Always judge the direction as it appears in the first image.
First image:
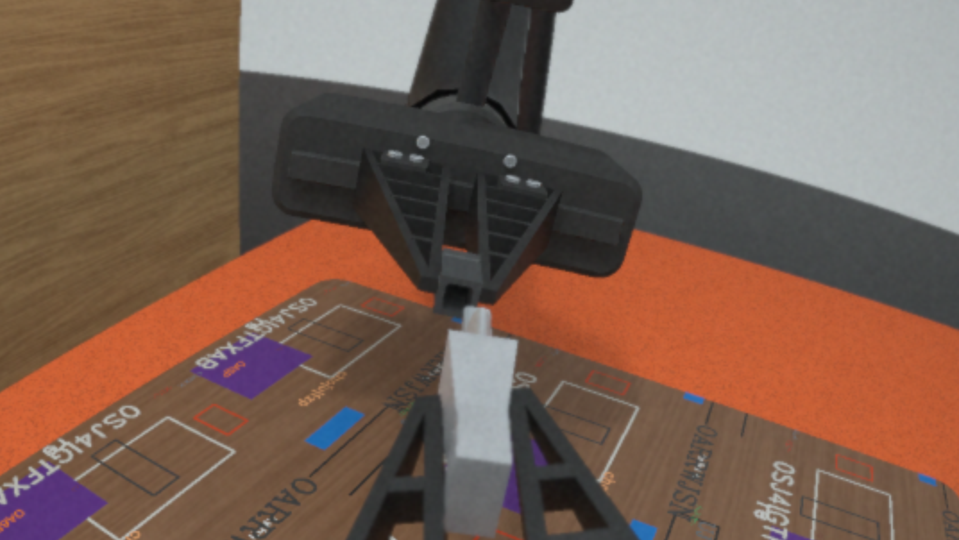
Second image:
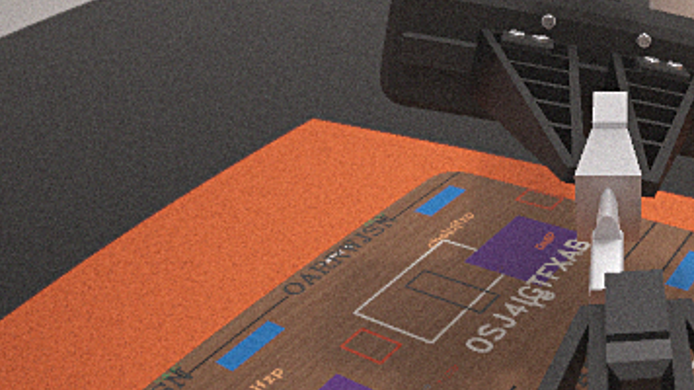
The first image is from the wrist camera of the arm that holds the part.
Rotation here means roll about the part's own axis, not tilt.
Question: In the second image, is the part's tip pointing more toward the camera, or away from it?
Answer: toward
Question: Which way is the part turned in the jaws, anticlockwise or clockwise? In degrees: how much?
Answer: 14° clockwise
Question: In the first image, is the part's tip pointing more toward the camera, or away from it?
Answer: away
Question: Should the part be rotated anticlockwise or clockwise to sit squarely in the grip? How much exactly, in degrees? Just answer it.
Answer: 14° anticlockwise
